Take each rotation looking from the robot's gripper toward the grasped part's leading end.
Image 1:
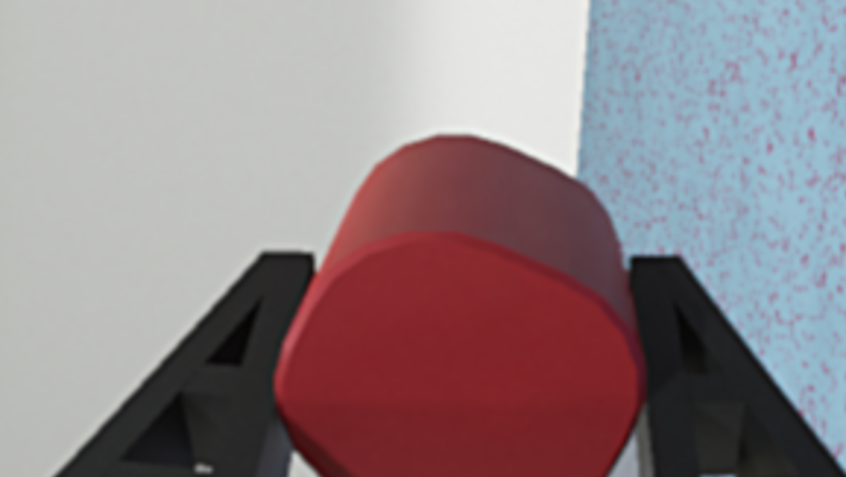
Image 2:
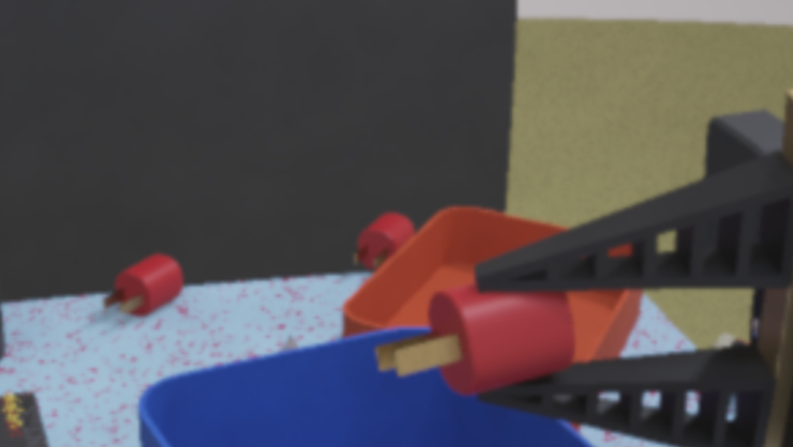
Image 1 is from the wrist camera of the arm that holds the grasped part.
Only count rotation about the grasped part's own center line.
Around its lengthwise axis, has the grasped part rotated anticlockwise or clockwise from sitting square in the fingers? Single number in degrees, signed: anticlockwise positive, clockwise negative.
-26
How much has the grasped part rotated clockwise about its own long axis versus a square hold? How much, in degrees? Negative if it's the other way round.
26
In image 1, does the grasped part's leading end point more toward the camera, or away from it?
Away
